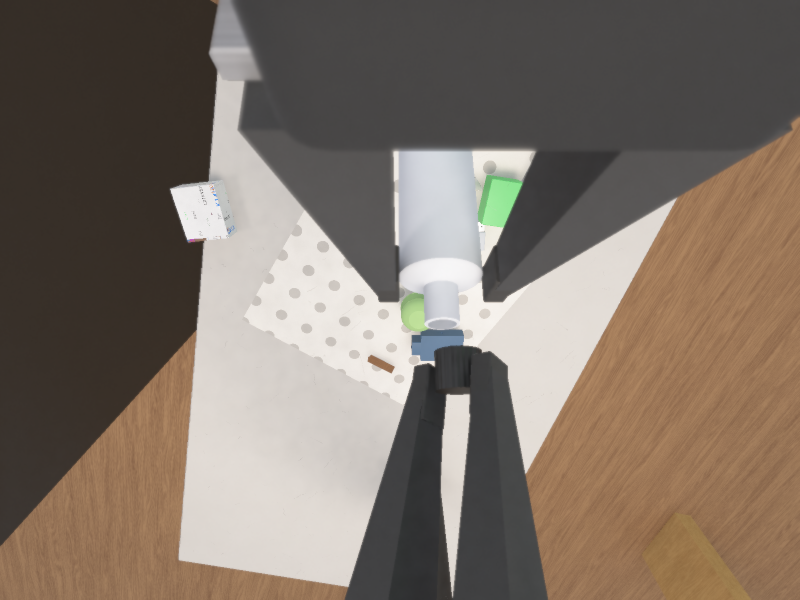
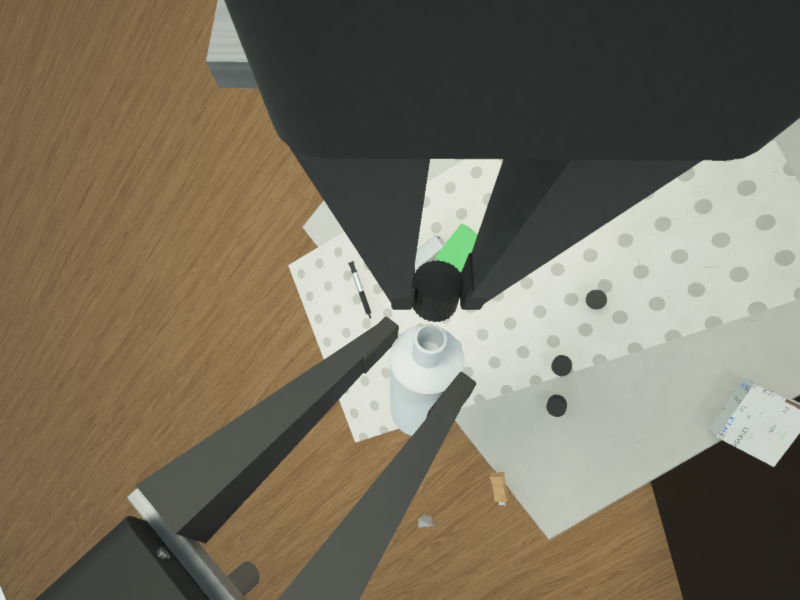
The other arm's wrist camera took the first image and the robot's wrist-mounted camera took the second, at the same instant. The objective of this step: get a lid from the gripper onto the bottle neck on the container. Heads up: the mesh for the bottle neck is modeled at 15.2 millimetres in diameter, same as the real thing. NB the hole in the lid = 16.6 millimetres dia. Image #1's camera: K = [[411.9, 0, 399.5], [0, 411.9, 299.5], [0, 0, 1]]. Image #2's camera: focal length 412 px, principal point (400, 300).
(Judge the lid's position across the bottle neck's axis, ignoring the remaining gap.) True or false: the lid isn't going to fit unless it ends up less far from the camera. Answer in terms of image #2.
True

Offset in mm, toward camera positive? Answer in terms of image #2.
-14.1 mm

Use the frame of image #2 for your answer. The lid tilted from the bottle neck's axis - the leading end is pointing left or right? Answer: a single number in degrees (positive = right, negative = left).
-1
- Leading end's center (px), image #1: (457, 351)
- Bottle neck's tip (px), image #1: (442, 324)
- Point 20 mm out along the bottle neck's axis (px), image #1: (444, 370)
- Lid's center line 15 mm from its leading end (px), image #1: (459, 385)
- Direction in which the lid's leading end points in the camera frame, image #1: [0.00, -0.93, 0.37]
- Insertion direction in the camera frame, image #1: [0.00, -0.92, 0.39]
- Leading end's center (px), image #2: (434, 302)
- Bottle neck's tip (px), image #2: (430, 338)
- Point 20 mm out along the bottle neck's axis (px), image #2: (434, 316)
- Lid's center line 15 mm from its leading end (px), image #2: (437, 283)
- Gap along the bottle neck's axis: 8.6 mm
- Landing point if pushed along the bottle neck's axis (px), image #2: (432, 311)
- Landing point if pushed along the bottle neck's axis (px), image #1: (456, 333)

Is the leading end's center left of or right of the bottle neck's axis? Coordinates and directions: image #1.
Right

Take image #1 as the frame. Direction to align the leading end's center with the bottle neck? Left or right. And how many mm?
Left, 6.1 mm
